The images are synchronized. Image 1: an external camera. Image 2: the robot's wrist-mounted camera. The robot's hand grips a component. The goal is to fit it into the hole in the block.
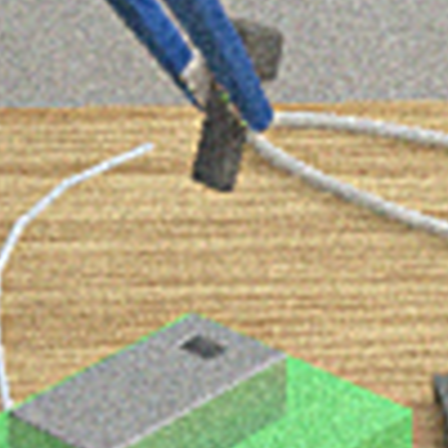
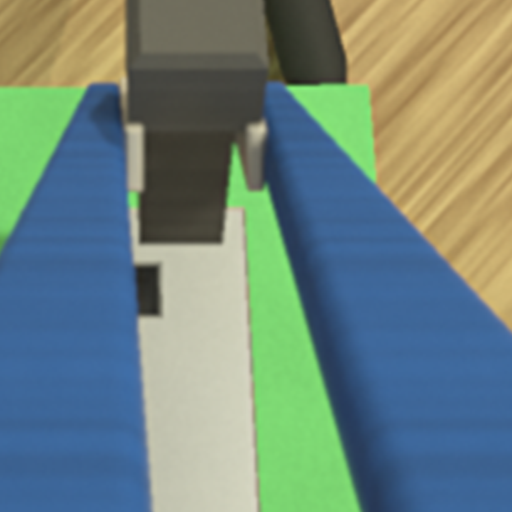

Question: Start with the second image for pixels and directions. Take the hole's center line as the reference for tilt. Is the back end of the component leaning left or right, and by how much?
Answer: Left, 2°

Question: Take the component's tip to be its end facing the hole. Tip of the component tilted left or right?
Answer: Right

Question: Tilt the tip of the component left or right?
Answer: Left

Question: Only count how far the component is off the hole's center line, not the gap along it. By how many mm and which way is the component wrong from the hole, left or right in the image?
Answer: 3.6 mm right

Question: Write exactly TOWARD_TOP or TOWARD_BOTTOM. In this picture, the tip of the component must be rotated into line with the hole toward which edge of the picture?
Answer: TOWARD_TOP
